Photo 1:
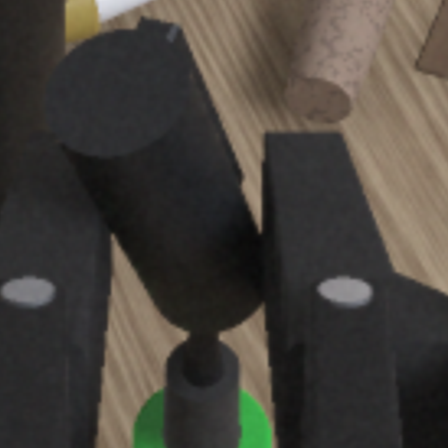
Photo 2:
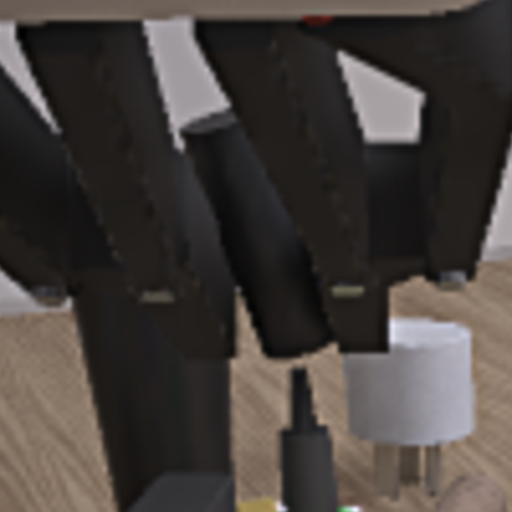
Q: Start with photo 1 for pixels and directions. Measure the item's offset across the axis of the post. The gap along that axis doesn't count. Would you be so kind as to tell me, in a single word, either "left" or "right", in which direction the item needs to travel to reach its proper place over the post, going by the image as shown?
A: left
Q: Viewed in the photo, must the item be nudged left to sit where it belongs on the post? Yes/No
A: Yes
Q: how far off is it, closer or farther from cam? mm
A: farther, 3.5 mm
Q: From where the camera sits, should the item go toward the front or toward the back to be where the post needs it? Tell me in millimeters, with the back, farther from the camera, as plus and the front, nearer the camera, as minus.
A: -3.5 mm
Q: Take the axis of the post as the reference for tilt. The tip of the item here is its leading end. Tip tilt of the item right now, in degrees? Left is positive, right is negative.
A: -13.5°
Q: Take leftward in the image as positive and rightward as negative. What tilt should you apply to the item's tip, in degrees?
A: 13.5°
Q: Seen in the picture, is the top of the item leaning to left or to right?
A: left
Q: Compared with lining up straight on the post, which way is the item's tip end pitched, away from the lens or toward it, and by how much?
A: Away from the lens, 6.6°
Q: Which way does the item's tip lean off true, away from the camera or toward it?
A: Away
